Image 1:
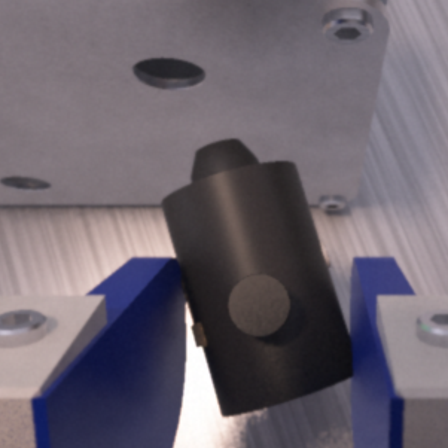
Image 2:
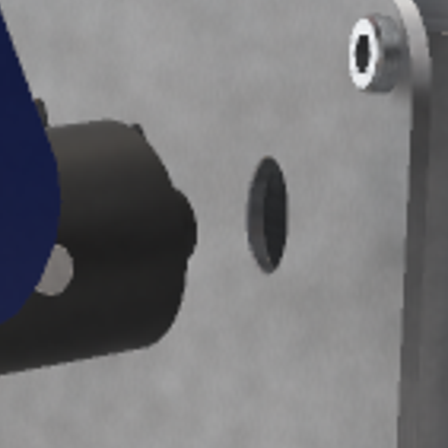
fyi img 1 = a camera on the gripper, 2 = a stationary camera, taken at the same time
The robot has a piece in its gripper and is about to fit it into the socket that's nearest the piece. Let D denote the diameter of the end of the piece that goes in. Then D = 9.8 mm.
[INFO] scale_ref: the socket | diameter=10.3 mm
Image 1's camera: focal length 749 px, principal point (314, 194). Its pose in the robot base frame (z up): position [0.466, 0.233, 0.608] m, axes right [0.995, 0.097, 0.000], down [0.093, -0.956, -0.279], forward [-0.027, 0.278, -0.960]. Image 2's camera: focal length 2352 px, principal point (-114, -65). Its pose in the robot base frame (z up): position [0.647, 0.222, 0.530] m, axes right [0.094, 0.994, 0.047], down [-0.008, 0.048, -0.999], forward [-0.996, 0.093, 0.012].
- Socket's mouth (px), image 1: (169, 74)
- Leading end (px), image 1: (217, 147)
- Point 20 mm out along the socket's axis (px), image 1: (161, 209)
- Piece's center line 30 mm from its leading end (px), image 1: (280, 356)
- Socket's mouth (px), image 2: (266, 215)
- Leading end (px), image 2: (174, 225)
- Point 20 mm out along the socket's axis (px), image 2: (50, 209)
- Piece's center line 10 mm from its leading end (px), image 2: (76, 240)
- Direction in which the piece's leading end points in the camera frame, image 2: [0.88, -0.07, 0.47]
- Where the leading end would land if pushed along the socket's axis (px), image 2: (296, 228)
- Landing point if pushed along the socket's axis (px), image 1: (220, 75)
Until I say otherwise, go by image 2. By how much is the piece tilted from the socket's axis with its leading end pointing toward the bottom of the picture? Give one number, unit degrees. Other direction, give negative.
-9
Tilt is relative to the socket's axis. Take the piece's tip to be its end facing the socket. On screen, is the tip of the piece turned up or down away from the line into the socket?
up
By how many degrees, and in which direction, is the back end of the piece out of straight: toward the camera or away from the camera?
17°, toward the camera
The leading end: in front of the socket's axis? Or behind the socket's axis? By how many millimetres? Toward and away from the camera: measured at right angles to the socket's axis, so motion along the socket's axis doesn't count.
In front, 7.2 mm
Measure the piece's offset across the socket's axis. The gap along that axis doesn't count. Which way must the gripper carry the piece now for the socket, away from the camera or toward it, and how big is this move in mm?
Away from the camera, 7.2 mm.
